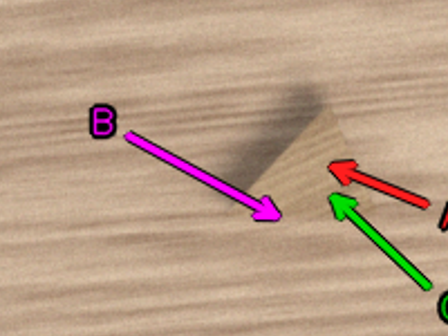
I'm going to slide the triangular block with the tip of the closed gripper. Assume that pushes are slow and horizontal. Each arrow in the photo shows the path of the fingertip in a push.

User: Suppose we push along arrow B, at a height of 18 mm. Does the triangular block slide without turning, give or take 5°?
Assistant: No.

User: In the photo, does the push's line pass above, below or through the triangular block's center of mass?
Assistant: Below it

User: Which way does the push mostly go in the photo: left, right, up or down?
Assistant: right
